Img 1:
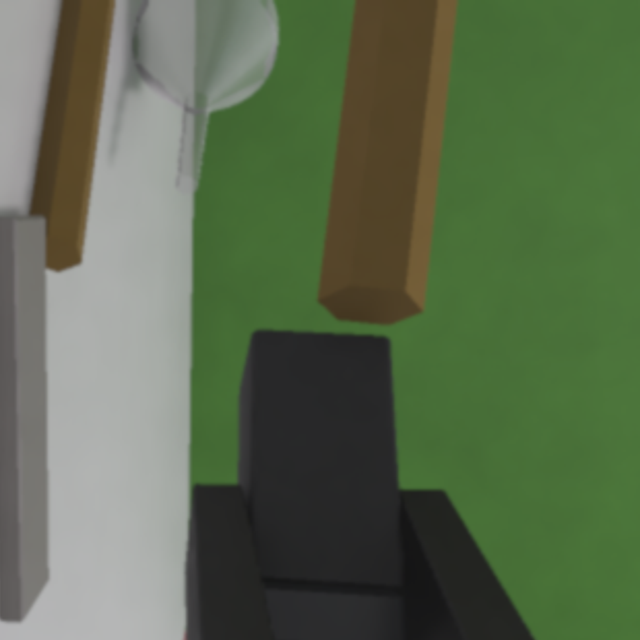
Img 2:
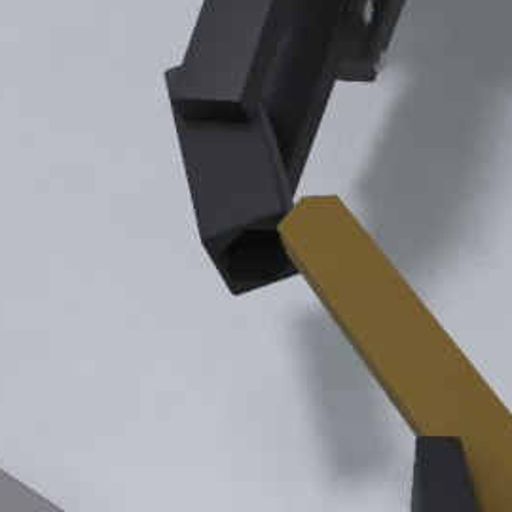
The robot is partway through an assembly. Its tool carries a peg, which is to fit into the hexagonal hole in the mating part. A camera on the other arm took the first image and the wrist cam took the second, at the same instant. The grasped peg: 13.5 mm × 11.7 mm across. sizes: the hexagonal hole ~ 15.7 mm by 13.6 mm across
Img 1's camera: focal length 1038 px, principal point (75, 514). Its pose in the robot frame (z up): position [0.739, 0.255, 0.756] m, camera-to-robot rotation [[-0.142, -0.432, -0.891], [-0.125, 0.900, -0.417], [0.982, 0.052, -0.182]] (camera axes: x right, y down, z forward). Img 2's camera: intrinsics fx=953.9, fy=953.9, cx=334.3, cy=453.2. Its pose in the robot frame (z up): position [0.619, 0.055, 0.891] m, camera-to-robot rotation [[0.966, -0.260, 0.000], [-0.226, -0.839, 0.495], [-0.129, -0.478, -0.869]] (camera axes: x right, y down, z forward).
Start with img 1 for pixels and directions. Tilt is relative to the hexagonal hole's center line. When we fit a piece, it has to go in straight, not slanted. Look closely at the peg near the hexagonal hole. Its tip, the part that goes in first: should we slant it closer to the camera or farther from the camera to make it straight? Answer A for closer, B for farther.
A

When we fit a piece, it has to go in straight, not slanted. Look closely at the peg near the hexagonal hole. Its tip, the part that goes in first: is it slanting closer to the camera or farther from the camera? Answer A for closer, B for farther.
B

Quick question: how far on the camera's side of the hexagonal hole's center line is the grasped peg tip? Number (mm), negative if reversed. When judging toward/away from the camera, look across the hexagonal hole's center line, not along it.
10

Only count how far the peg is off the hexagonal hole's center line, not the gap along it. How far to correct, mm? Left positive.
8 mm

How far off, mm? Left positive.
-8 mm

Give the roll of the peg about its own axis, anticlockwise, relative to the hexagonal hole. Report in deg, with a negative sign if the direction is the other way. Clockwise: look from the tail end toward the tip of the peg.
-3

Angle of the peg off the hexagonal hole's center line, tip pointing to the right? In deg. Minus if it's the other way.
-8

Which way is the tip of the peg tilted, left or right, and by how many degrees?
Left, 8 degrees
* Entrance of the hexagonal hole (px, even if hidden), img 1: (311, 364)
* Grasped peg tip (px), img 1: (369, 306)
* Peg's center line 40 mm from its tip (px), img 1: (402, 29)
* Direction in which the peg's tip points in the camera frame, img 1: [-0.16, 0.97, -0.17]
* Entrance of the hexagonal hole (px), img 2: (258, 256)
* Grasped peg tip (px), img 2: (311, 224)
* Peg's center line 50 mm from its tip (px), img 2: (461, 425)
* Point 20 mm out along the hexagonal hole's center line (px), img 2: (281, 345)
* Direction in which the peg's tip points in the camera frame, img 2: [-0.45, -0.71, 0.54]
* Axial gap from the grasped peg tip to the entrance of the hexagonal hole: 2 mm
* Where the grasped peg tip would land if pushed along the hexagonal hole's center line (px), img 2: (308, 216)
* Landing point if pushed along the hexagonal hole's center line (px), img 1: (370, 318)

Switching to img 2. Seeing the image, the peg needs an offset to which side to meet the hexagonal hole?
The left

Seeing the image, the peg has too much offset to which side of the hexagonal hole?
The right
